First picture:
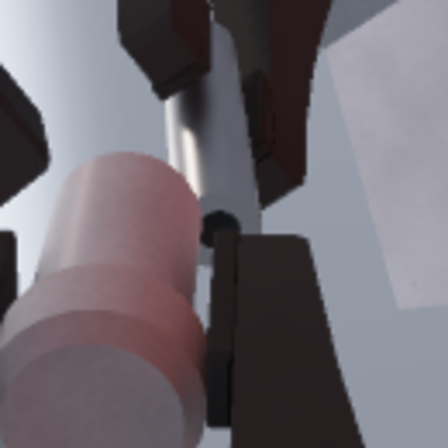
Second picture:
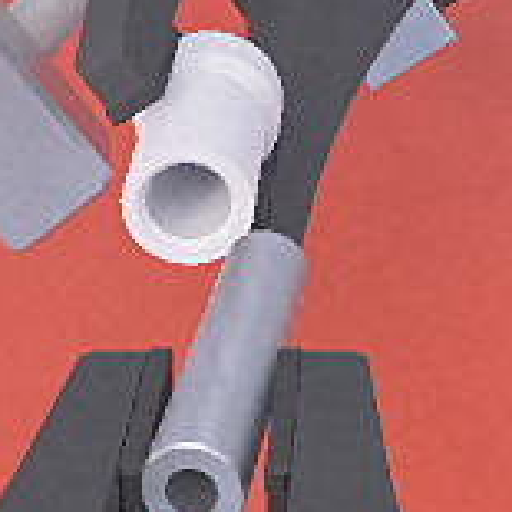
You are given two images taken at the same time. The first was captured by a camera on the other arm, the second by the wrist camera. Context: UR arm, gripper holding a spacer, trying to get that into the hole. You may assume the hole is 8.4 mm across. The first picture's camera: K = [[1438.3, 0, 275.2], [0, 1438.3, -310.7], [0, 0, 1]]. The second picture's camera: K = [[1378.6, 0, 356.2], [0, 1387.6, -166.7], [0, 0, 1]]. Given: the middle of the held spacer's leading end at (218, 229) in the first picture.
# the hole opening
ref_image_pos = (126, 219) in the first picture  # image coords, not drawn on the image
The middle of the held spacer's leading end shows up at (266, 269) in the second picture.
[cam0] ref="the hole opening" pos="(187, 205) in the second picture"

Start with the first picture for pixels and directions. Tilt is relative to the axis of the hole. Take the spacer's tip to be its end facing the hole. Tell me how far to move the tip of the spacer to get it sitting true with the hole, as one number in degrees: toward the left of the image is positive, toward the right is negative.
7°
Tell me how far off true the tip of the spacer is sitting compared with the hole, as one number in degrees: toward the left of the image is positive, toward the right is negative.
-7°
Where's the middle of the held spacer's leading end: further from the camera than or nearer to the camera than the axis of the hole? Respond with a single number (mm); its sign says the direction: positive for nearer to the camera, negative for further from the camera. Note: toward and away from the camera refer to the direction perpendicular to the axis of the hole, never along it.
-3.4
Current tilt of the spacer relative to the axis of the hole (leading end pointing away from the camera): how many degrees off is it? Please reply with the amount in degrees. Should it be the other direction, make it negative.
3
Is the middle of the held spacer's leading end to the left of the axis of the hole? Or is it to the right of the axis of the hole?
right
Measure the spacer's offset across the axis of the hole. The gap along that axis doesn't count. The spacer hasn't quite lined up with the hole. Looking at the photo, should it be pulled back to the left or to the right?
It should be pulled back to the left.
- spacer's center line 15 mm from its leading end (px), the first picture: (207, 132)
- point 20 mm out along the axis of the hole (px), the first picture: (146, 99)
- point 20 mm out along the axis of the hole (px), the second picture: (158, 337)
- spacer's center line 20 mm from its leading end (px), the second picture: (221, 403)
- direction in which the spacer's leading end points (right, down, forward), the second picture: [0.12, -0.23, 0.97]
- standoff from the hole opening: 4.8 mm
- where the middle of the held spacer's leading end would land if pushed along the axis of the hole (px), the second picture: (269, 240)
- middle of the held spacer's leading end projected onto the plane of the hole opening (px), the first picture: (216, 263)
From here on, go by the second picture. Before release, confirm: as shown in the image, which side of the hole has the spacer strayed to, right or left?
Right
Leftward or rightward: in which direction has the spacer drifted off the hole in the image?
Rightward
